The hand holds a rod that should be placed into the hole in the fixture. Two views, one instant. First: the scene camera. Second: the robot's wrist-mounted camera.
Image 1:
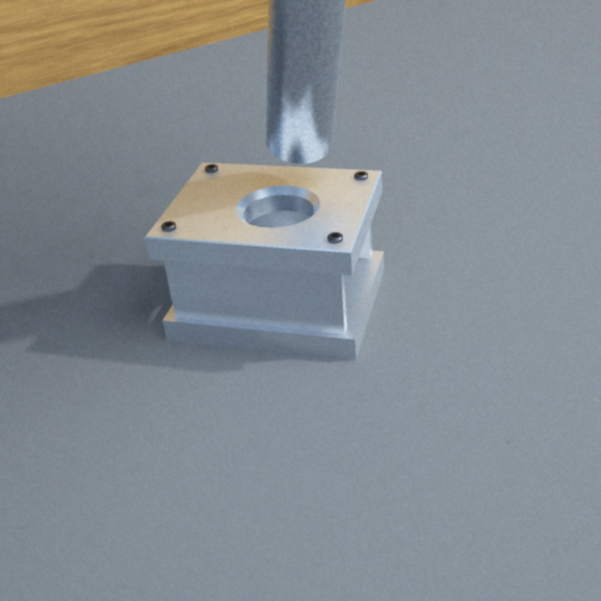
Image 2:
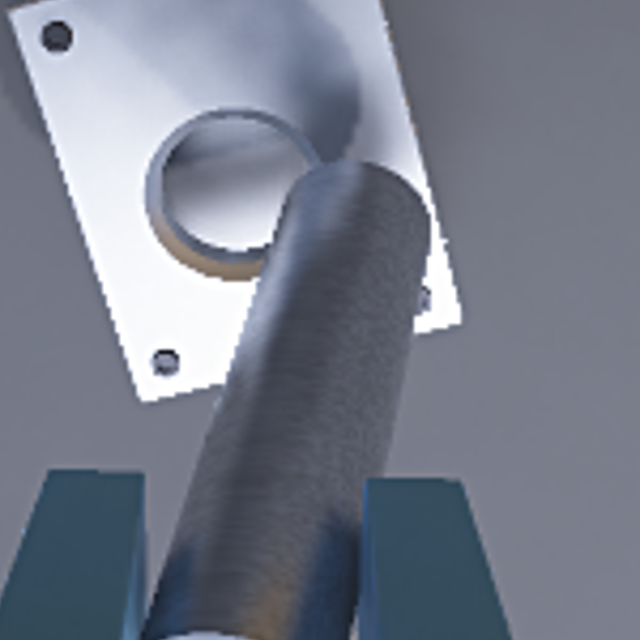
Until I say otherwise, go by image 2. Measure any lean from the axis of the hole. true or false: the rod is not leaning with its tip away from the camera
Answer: true
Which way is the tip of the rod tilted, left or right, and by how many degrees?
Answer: Right, 10.9 degrees
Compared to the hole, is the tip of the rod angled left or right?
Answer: Right.
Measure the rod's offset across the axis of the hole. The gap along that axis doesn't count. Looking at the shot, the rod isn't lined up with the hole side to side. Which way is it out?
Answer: Right
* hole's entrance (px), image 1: (277, 205)
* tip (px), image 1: (299, 141)
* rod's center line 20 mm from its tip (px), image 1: (302, 86)
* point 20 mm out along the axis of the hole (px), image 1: (271, 143)
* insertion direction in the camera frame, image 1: [0.08, 0.81, 0.58]
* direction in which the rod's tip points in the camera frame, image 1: [-0.04, 0.62, 0.79]
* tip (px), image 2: (356, 226)
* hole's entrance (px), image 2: (235, 196)
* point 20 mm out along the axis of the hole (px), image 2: (232, 247)
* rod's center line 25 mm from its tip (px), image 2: (325, 342)
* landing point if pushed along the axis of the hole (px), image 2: (352, 191)
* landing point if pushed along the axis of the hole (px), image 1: (302, 182)
